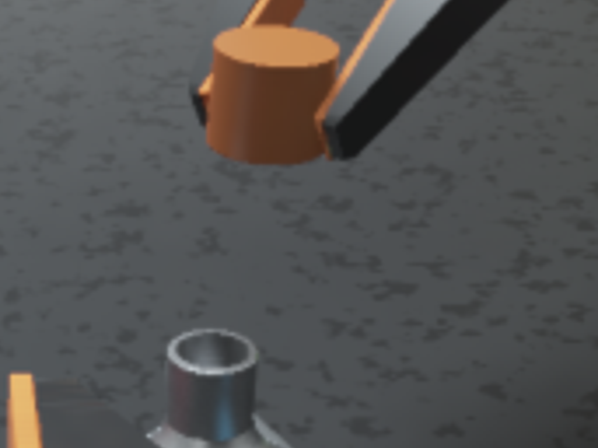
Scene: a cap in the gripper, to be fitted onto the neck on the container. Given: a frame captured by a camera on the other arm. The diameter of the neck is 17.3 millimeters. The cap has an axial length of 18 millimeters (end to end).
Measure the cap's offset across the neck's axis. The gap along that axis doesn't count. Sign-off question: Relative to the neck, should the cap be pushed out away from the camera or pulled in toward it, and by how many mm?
Out away from the camera, 4.5 mm

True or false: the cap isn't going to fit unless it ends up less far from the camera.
False

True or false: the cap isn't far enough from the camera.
True

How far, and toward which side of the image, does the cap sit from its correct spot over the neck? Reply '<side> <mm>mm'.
right 7.7mm
